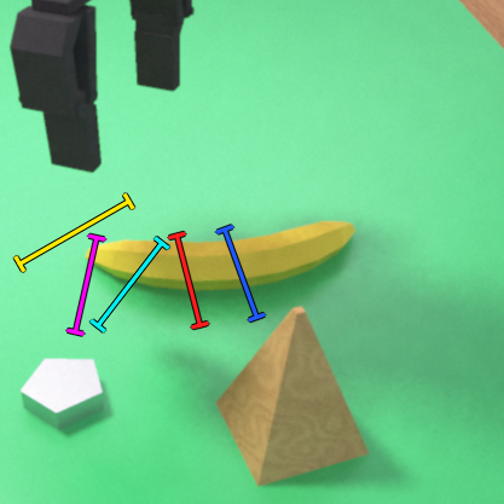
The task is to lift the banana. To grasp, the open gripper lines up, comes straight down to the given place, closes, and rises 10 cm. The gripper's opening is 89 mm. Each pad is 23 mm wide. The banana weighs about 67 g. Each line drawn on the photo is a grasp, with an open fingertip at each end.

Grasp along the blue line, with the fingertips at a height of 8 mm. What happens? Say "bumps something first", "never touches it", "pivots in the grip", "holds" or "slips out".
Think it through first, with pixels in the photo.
Open fingertips: (224, 229) and (256, 317)
Way in: clear.
The fingers overlap it by 16 mm from their tips.
Width at the pads: 29 mm
Once gripped, the pads press on it head-on.
Weight: about 67 g
Center of mass: (232, 257), 9 mm horizontally from the middle of where it's gripped
The pads can hold that.
Answer: holds
